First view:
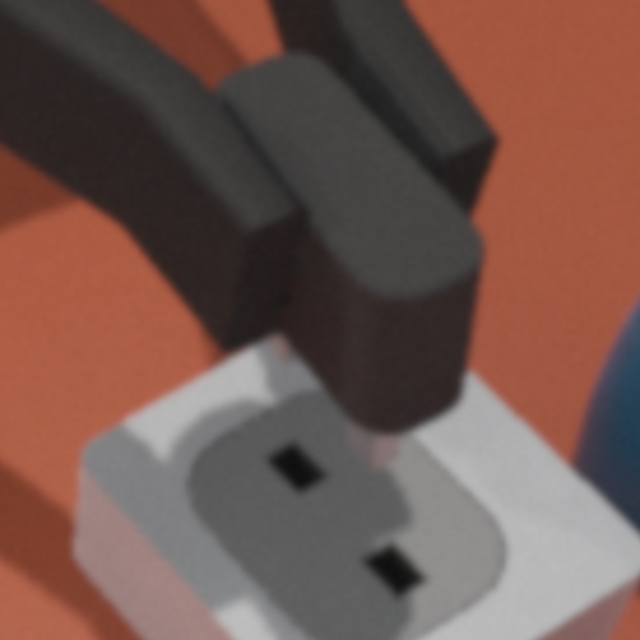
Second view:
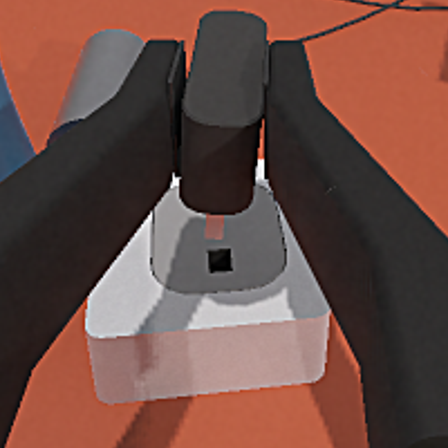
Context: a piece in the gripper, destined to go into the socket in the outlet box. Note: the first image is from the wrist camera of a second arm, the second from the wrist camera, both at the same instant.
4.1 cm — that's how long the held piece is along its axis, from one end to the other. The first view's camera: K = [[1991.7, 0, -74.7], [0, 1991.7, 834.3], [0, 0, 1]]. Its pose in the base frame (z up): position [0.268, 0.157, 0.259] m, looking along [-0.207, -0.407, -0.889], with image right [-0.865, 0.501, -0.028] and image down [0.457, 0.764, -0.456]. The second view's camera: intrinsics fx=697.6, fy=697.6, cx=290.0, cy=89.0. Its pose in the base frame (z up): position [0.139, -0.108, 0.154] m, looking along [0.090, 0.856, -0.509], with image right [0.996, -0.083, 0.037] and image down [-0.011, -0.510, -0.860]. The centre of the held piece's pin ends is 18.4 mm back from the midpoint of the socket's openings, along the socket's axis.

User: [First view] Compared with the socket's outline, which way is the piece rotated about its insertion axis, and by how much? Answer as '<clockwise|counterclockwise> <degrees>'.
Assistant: clockwise 8.0
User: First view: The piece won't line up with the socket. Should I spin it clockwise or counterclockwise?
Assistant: Spin it 8.0° counterclockwise.
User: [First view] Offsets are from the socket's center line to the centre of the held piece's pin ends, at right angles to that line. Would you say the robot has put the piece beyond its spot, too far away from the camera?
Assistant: Yes
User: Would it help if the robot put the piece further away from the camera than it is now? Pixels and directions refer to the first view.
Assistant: No
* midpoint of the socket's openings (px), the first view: (345, 517)
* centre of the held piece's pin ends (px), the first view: (328, 398)
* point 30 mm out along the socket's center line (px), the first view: (382, 379)
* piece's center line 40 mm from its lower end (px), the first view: (342, 172)
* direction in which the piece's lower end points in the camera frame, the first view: [0.13, 0.49, 0.86]
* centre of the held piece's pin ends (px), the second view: (218, 197)
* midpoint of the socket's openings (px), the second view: (217, 231)
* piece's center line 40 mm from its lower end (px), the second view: (228, 62)
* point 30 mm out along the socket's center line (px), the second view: (215, 140)
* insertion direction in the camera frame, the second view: [-0.04, 0.86, 0.51]
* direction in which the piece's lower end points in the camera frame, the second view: [-0.12, 0.81, 0.57]
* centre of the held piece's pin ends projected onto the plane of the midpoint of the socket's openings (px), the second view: (219, 252)
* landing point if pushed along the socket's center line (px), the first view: (309, 480)
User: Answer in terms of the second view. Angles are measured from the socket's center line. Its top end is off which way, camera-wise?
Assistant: Toward the camera.
